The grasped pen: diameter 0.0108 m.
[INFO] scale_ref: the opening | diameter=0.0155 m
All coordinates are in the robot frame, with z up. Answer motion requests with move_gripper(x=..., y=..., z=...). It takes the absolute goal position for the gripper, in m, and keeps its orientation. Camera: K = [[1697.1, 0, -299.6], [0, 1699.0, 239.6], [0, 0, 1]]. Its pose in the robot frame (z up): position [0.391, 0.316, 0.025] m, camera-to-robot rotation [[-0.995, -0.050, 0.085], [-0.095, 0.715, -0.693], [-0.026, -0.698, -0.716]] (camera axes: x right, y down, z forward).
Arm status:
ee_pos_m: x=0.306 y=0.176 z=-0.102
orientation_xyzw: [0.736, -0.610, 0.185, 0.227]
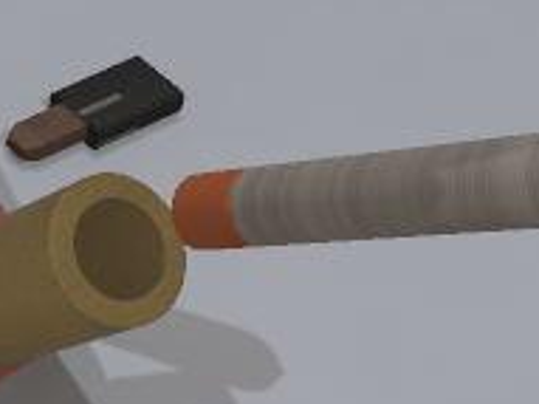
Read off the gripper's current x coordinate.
0.306
